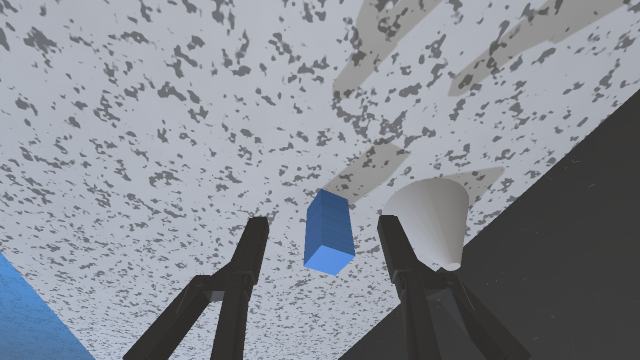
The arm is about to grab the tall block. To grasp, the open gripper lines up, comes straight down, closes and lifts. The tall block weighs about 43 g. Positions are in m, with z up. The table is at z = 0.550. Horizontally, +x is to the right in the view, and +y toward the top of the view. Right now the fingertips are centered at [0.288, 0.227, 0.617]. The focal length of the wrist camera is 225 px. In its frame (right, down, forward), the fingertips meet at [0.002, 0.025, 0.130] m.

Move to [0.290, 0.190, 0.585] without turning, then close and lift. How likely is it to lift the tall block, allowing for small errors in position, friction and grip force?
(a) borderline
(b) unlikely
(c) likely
a

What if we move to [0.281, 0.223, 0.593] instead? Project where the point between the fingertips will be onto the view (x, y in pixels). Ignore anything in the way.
[312, 199]

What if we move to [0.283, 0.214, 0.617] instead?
[315, 237]
